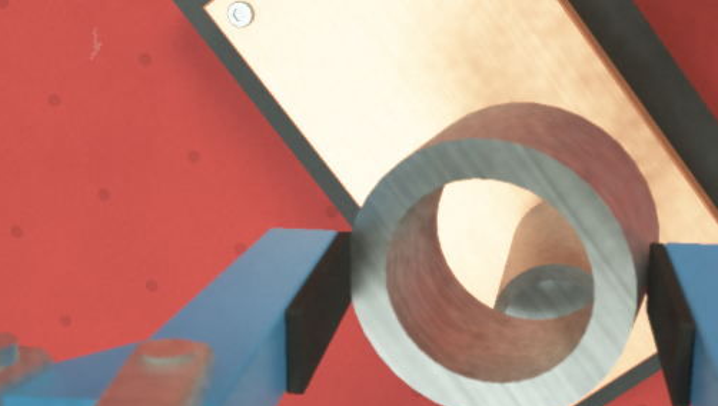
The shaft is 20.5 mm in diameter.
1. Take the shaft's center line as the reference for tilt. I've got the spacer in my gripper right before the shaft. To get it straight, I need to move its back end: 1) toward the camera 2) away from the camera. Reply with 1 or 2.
1
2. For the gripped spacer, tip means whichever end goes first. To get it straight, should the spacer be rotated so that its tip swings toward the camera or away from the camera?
Away from the camera
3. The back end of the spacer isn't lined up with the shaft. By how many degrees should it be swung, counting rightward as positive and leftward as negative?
+10°
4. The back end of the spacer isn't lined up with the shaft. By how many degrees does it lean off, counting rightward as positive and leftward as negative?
-10°
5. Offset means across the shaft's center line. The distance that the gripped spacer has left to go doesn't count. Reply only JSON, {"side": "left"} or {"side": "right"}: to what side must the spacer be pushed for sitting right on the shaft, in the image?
{"side": "right"}
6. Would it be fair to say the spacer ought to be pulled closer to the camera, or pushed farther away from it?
pushed
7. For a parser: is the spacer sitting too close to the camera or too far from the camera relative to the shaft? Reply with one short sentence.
It is too close to the camera.
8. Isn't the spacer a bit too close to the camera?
Yes
